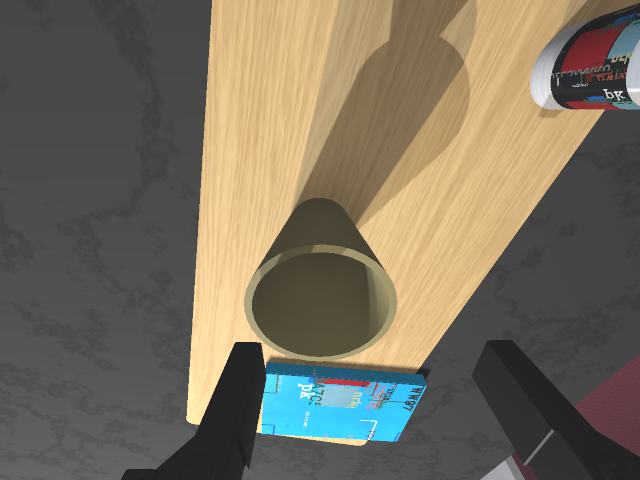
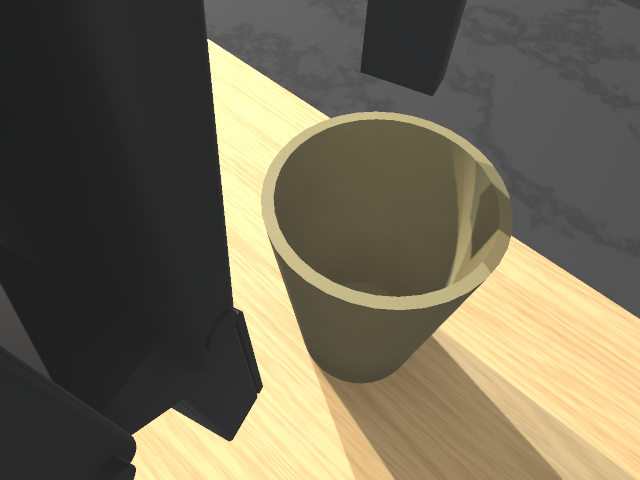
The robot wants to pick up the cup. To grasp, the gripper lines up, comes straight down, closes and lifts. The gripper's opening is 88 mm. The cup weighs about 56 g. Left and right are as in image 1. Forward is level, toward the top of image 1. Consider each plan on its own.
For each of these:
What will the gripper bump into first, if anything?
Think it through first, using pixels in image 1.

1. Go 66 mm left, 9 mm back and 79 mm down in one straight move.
Path of the gripper's tip: (371, 359) to (255, 268)
Height above the table: 109 mm to 29 mm
After 49 mm, a finger hits the cup at (393, 315).
Answer: The cup

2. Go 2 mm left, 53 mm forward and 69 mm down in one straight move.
Path of the gripper's tip: (371, 359) to (353, 186)
Height above the table: 109 mm to 40 mm
After 22 mm, a finger hits the cup at (257, 285).
Answer: The cup

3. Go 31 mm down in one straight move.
Path of the gripper's tip: (371, 359) to (359, 305)
Height above the table: 109 mm to 77 mm
After 18 mm, a finger hits the cup at (270, 341).
Answer: The cup
